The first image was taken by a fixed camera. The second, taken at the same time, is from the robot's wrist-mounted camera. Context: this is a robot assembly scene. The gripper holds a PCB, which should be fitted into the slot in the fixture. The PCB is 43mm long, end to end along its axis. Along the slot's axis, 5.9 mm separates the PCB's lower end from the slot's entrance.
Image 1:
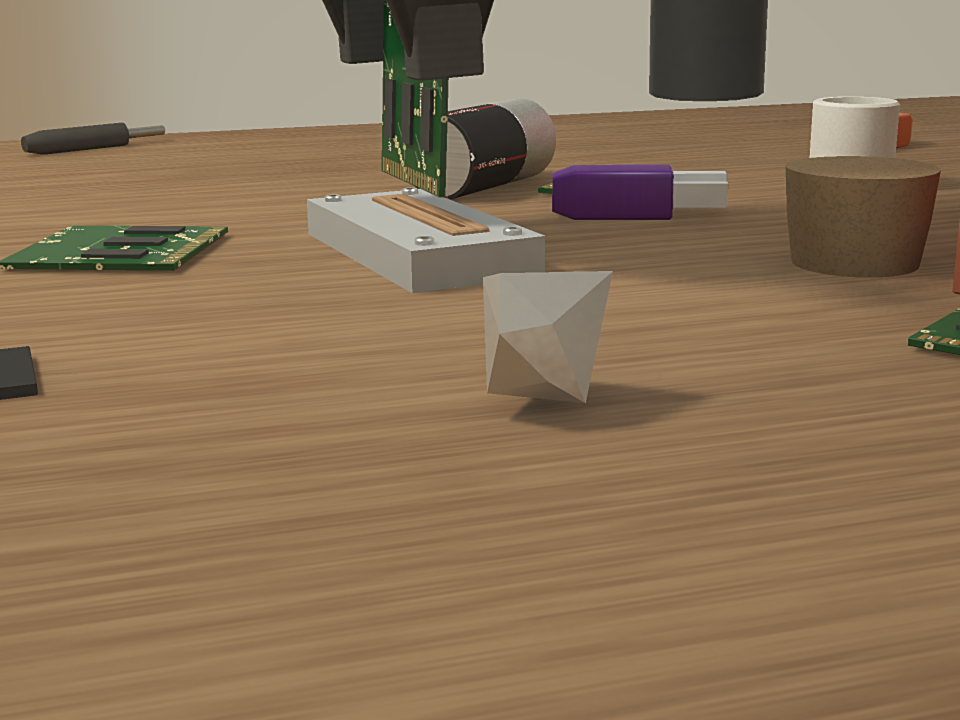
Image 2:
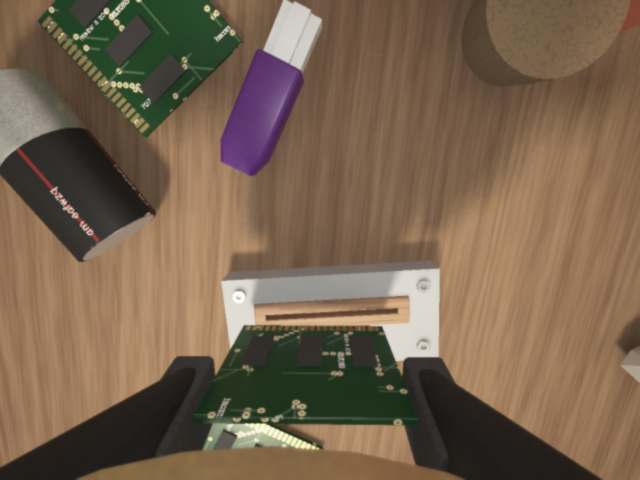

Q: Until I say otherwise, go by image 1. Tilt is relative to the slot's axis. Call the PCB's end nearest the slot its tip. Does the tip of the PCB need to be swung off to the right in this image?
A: Yes.
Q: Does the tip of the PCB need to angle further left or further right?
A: Further right
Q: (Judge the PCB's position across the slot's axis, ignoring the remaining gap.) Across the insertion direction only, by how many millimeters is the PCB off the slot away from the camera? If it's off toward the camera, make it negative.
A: +5.3 mm
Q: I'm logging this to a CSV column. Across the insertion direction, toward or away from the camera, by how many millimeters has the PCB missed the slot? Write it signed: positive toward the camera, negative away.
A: -5.3
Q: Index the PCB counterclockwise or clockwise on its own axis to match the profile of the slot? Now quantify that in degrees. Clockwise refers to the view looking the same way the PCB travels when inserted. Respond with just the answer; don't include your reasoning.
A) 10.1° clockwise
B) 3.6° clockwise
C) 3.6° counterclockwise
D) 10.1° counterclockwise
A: C
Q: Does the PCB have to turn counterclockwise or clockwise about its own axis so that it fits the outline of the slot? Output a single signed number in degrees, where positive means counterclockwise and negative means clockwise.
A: 3.6
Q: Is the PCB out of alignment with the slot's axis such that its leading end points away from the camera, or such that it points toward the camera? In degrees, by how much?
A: toward, 1.1°
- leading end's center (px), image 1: [411, 183]
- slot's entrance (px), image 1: [426, 210]
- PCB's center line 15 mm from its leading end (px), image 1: [412, 122]
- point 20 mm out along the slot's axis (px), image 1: [424, 129]
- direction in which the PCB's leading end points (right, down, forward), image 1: [-0.04, 0.96, 0.28]
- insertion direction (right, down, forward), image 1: [0.01, 0.95, 0.30]
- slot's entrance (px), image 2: [331, 314]
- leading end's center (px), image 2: [312, 327]
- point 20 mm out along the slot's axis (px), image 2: [333, 345]
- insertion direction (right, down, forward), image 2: [0.01, -0.23, 0.97]
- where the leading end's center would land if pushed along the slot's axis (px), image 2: [313, 319]
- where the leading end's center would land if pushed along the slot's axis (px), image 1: [412, 207]
